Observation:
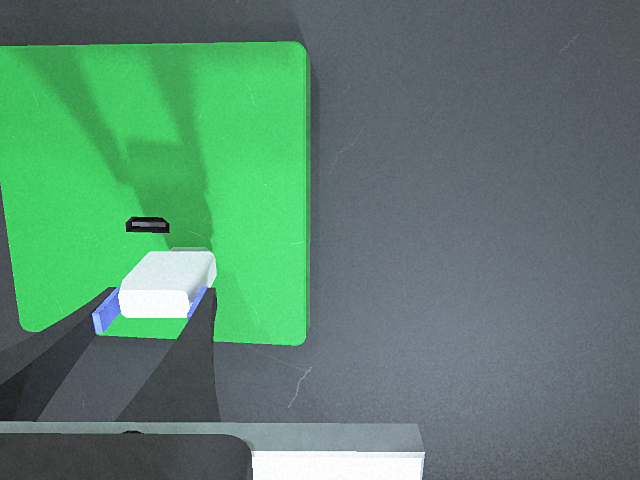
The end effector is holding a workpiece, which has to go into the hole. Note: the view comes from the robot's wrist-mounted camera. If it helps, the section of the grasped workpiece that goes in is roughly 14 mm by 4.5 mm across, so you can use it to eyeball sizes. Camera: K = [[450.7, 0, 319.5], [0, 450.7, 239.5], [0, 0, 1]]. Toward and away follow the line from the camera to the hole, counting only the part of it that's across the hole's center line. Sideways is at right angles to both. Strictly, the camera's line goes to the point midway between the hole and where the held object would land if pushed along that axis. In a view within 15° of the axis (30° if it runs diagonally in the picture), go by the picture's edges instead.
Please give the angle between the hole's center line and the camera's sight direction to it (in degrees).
29 degrees
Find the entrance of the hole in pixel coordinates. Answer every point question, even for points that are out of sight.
x=147, y=224
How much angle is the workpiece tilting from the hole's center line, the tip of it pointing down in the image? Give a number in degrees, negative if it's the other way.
-11
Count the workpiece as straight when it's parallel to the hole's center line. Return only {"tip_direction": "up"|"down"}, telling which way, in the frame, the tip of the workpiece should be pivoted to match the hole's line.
{"tip_direction": "down"}
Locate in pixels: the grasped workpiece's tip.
x=190, y=253
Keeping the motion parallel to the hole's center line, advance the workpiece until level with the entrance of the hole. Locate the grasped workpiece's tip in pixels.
x=193, y=251
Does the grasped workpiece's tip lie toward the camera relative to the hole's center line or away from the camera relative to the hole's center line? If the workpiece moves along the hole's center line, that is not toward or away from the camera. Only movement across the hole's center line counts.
toward
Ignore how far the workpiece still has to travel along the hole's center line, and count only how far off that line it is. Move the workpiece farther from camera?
Yes
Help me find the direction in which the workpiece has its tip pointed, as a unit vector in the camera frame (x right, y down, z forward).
[0.01, -0.36, 0.93]
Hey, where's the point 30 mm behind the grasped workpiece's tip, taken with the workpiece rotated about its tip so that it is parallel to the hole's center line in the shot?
x=144, y=281
